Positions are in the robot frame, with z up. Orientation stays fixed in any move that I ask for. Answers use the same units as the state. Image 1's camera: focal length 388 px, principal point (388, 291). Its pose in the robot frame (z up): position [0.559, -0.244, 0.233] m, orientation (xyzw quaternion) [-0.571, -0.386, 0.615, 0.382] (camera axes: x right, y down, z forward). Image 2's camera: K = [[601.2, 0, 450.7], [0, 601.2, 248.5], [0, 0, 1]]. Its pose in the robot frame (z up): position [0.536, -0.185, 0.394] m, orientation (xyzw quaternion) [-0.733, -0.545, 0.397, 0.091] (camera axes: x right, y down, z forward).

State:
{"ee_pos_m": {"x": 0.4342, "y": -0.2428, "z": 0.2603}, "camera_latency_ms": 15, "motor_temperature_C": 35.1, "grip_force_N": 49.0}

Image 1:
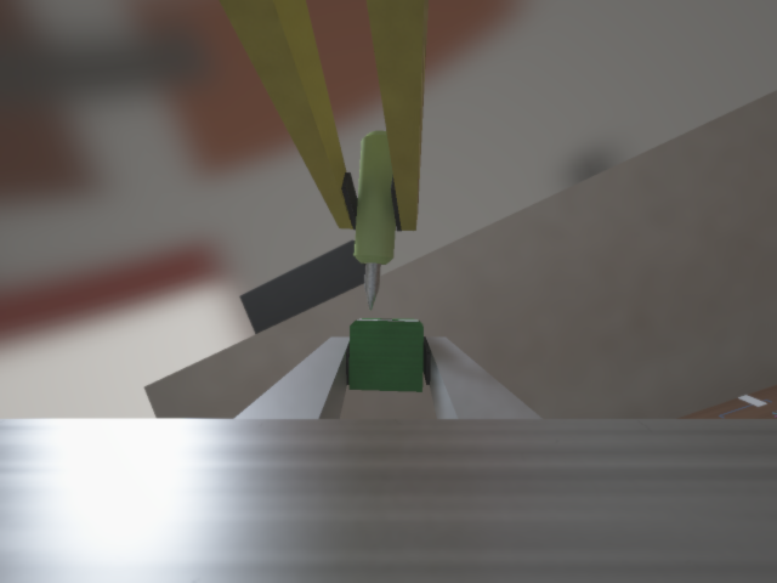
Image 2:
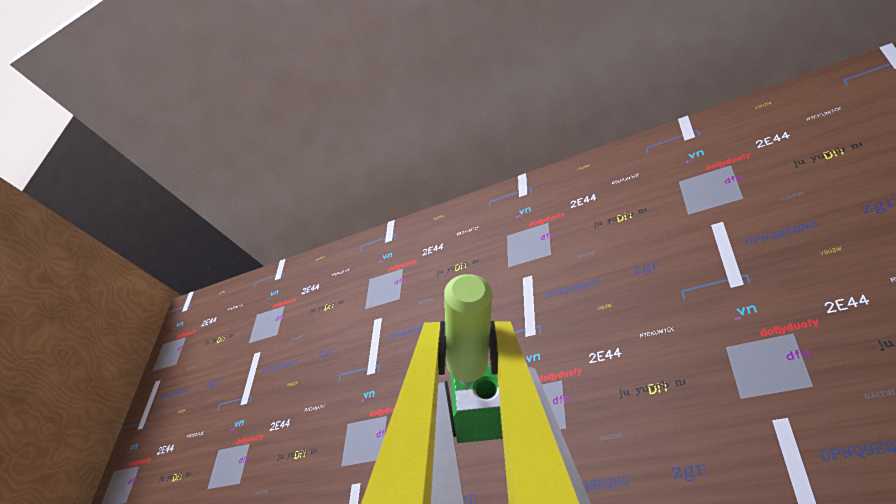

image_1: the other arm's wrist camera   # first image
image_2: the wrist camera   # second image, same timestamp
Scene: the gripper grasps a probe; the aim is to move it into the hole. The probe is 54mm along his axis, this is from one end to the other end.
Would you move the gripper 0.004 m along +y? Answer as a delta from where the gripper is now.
{"x": 0.0000, "y": 0.0040, "z": 0.0000}
